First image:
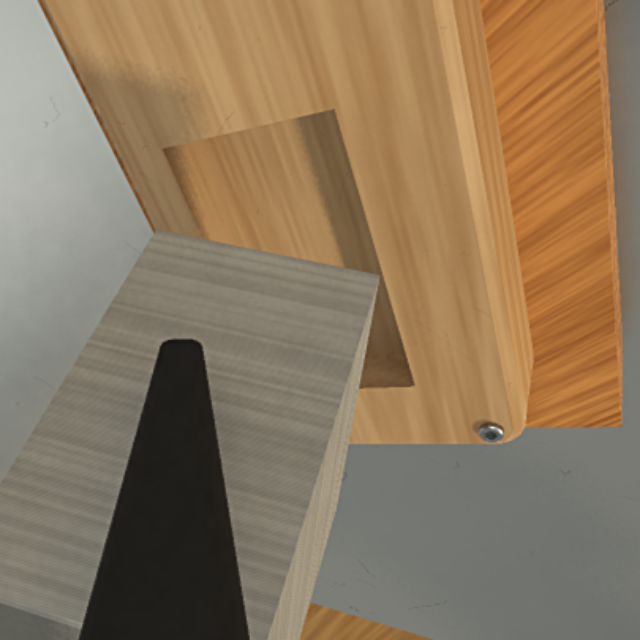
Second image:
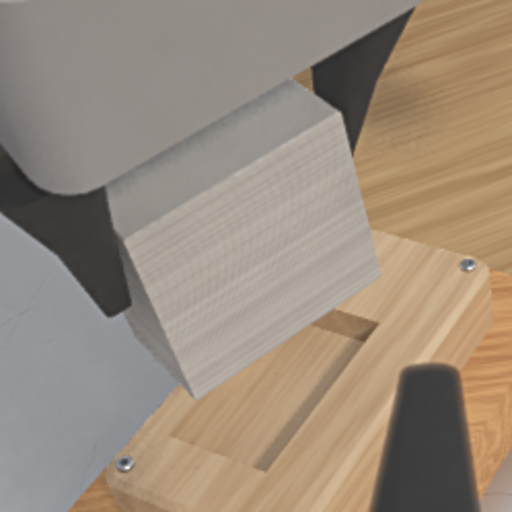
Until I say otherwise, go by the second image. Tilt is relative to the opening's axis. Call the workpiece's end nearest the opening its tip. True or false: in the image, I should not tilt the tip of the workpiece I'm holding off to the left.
False
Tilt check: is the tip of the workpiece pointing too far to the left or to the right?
right
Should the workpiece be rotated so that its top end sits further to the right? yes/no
yes
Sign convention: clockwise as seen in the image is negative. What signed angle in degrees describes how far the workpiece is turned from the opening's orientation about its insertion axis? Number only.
-23
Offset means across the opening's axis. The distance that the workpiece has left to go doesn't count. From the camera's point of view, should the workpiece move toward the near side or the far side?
Toward the far side.
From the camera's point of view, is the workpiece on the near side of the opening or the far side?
The near side.
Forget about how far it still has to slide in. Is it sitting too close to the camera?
Yes
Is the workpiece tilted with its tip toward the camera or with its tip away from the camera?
It's tilted 2° with its tip away from the camera.
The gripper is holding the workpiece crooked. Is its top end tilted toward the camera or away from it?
toward
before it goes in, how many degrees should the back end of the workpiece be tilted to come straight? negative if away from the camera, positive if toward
-2°
